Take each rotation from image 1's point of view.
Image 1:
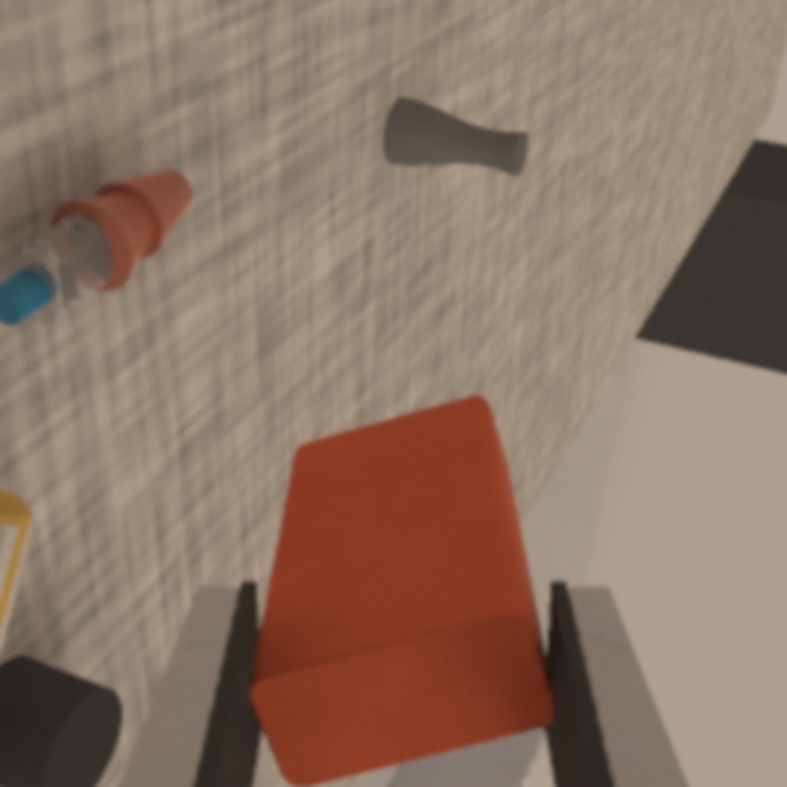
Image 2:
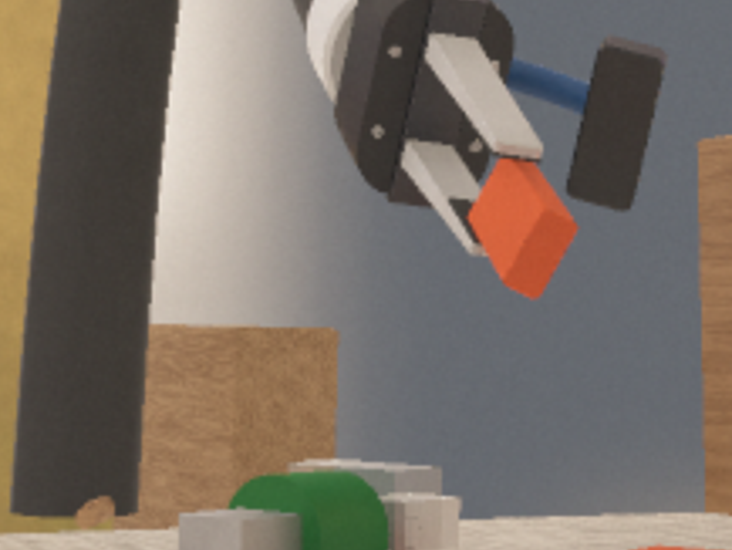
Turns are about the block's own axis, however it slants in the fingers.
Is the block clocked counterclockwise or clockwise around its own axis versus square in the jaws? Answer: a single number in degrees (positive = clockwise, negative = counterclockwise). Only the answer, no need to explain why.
-17
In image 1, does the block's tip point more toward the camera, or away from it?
away
